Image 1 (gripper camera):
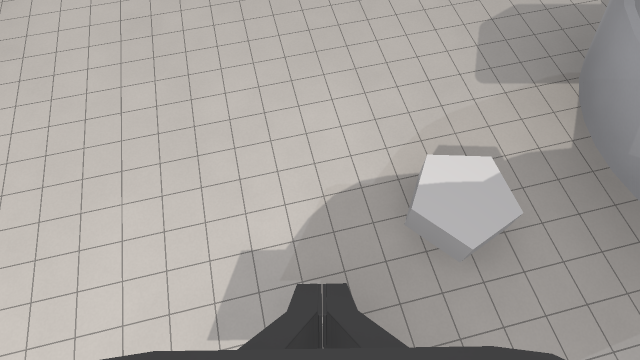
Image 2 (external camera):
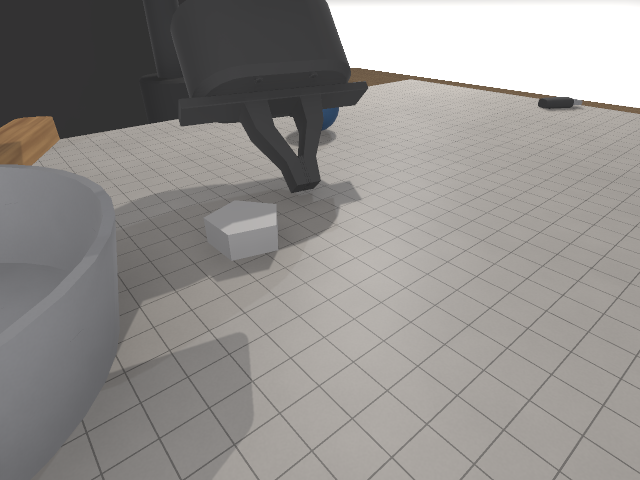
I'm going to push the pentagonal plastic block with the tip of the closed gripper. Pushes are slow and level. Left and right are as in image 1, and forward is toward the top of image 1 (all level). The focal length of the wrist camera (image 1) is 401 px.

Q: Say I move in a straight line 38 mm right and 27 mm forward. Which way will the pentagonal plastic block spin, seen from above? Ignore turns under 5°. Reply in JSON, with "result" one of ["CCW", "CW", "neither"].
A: {"result": "neither"}
